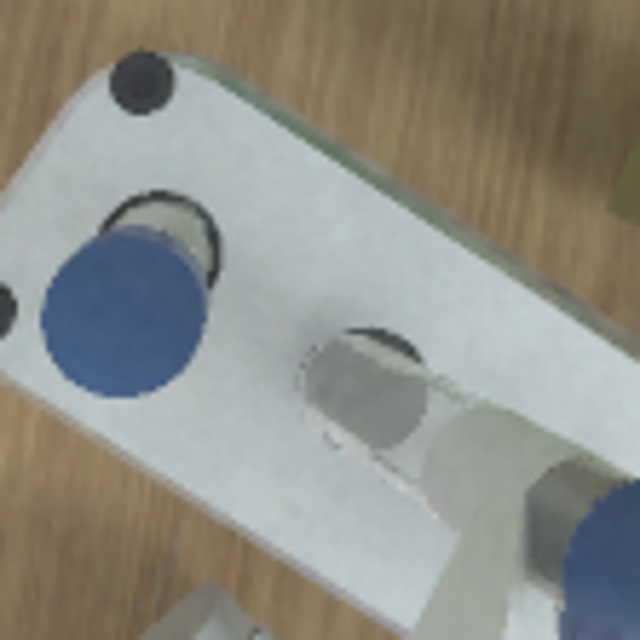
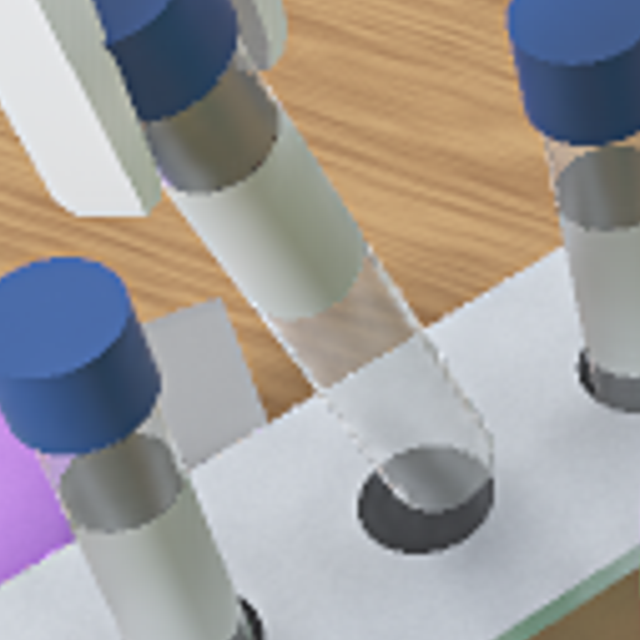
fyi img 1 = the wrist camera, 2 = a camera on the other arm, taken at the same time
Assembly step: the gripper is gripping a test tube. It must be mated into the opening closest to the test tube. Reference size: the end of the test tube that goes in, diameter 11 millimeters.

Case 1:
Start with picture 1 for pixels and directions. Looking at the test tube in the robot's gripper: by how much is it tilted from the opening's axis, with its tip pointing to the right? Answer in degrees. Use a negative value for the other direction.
-15

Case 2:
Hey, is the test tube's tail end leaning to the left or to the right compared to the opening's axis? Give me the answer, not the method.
Right

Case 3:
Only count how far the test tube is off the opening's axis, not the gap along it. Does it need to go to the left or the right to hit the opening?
right

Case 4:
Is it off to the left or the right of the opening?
left

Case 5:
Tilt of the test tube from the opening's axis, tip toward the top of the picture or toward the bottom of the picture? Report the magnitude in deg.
Up, 1 degree

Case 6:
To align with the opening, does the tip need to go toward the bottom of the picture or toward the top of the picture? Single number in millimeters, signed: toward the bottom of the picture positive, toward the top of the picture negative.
+1

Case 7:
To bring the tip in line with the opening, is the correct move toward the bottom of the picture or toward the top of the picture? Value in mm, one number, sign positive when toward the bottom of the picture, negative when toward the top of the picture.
+1
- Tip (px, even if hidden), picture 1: (344, 384)
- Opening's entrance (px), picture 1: (366, 390)
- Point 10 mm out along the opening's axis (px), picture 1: (371, 408)
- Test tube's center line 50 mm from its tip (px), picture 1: (524, 495)
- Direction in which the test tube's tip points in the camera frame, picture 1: [-0.42, 0.02, 0.91]
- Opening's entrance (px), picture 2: (425, 499)
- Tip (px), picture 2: (442, 463)
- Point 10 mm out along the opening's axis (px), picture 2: (406, 433)
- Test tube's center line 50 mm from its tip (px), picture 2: (261, 202)
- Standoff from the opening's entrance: 3 mm
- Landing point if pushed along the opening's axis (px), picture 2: (447, 482)
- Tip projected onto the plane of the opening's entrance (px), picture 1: (343, 379)
